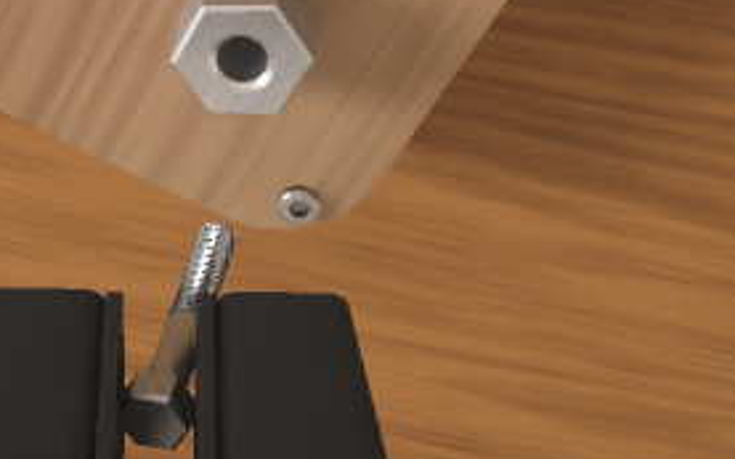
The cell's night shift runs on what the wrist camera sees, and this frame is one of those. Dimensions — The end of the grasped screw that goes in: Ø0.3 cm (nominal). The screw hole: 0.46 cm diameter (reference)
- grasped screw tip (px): (218, 236)
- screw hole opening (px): (241, 63)
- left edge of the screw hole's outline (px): (215, 59)
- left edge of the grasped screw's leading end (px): (200, 231)
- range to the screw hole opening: 12.3 cm
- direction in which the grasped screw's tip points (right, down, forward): [0.25, -0.46, 0.85]
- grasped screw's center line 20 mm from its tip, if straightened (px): (191, 420)
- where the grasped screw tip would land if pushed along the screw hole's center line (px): (236, 118)
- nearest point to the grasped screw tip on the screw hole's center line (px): (224, 176)
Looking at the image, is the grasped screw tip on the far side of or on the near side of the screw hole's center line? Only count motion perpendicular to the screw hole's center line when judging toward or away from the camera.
far side
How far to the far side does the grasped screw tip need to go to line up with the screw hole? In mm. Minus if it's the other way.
-5.6
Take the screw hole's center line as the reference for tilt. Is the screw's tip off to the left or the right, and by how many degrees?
The right, 7°
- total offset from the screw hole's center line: 5.6 mm
